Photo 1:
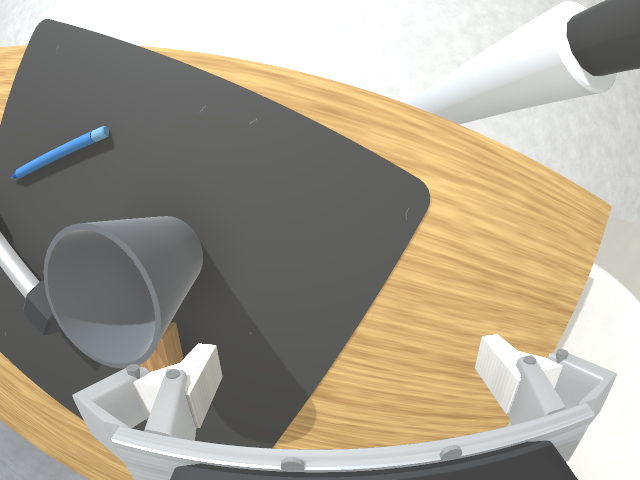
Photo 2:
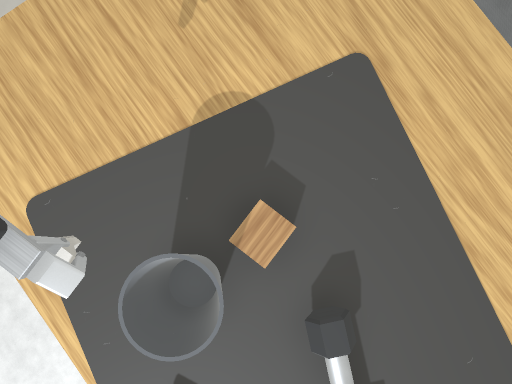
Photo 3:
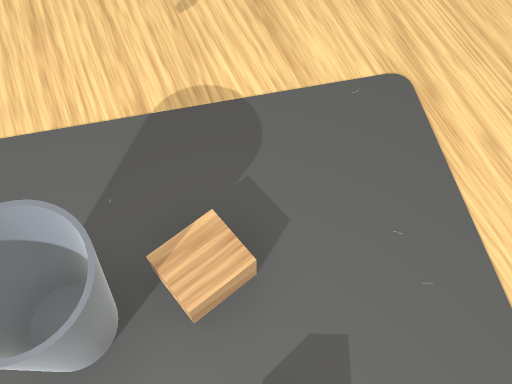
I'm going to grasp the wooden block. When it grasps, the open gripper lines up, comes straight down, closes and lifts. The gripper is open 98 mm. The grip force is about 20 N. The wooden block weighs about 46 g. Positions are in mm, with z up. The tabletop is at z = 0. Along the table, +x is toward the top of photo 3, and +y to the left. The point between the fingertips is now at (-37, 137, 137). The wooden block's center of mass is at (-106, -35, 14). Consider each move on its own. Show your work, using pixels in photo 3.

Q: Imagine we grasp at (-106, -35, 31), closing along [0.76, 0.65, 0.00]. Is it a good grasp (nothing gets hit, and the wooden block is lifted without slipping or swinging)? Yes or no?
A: Open fingertips: (157, 205) and (249, 313)
Their height above the table: 31 mm
Way in: clear.
Between the pads: nothing. They close 2 mm short of it.
Answer: No

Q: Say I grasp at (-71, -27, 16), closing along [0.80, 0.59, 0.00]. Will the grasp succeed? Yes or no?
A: Open fingertips: (158, 169) and (234, 270)
Their height above the table: 16 mm
Way in: a finger hits the wooden block at (243, 260).
Answer: No

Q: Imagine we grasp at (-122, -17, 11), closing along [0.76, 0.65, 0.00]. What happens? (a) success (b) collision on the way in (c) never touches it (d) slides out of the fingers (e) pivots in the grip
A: Open fingertips: (135, 238) and (221, 347)
Their height above the table: 11 mm
Way in: clear.
The fingers overlap it by 18 mm from their tips.
Width at the pads: 47 mm
Once gripped, the pads press on it head-on.
Weight: about 46 g
Center of mass: (203, 265), 25 mm horizontally from the middle of where it's gripped
The pads can hold that.
Answer: a

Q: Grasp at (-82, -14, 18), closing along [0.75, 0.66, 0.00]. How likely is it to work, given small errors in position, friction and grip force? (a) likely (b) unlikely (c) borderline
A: Open fingertips: (134, 185) and (219, 282)
Their height above the table: 18 mm
Way in: a finger hits the wooden block at (227, 272).
Answer: b

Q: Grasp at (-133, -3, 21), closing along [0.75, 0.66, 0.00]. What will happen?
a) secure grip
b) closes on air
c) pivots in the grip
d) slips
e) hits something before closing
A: Open fingertips: (108, 249) and (197, 361)
Their height above the table: 21 mm
Way in: a finger hits the cup at (51, 204).
Answer: e
